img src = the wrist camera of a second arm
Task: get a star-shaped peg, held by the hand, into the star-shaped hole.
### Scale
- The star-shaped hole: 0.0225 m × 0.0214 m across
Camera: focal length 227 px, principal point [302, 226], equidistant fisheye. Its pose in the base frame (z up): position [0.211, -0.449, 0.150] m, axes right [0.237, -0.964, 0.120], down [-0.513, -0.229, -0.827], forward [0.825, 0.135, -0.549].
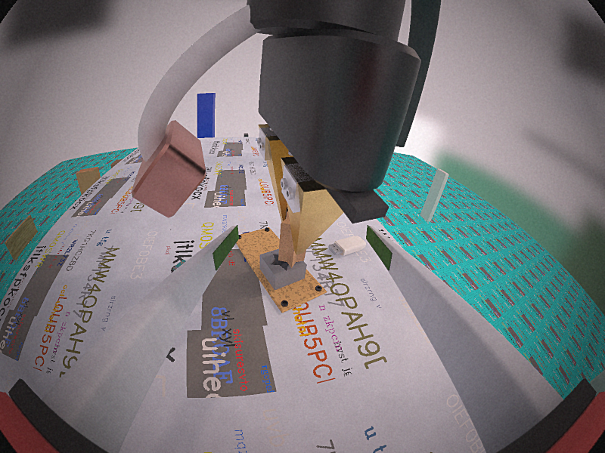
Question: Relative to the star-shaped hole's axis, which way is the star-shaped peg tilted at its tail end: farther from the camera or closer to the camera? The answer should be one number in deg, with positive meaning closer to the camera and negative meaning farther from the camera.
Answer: +10
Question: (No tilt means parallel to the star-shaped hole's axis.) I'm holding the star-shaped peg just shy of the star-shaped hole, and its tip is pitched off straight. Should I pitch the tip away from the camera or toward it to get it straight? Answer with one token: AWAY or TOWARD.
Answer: TOWARD
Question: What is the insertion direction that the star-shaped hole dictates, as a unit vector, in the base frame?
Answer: [0.00, 0.00, -1.00]
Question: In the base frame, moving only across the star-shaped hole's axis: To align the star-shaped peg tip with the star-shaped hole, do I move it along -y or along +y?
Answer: +y
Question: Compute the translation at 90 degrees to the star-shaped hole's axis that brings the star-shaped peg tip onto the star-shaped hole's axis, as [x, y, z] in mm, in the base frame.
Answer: [-3.4, 6.0, 0.0]
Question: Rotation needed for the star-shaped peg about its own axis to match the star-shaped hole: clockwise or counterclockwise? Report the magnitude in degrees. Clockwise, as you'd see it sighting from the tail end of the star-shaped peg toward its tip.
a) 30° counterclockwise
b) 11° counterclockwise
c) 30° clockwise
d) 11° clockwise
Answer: b
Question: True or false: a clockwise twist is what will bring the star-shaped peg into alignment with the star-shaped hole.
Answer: False
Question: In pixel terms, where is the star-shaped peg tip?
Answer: [291, 257]
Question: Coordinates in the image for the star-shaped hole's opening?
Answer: [282, 259]
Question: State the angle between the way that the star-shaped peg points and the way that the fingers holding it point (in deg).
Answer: 0
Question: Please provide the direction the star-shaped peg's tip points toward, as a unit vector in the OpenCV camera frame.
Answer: [-0.12, 0.72, 0.69]
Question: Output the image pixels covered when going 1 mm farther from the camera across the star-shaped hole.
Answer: 0.8
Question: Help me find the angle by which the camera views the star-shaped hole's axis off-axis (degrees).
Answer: 48
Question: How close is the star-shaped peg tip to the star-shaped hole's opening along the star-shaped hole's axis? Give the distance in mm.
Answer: 2 mm
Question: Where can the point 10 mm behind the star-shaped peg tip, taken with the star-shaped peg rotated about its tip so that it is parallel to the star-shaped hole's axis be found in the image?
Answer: [292, 248]
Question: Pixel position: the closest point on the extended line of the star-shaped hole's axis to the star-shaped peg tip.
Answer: [283, 257]
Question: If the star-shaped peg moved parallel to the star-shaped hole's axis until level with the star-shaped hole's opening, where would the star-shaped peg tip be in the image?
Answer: [290, 259]
